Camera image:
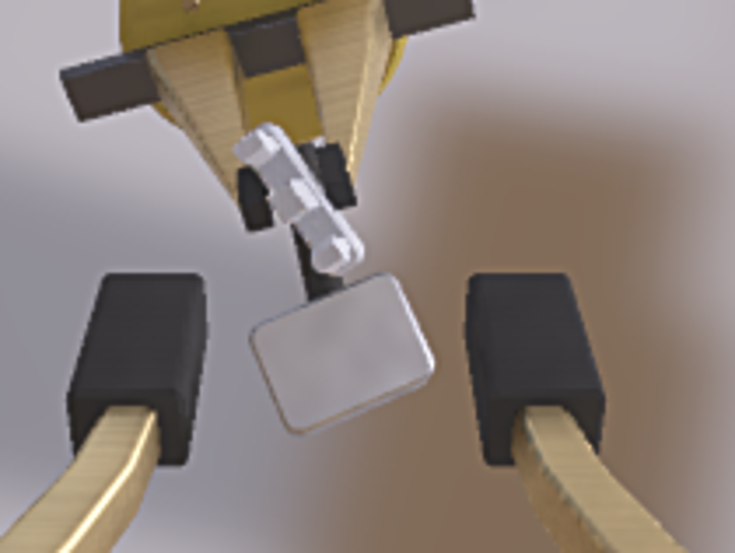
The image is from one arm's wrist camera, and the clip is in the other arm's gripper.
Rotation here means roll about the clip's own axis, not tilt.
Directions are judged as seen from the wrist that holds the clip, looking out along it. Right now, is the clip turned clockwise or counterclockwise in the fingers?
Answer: clockwise
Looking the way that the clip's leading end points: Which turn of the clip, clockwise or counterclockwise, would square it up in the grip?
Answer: counterclockwise
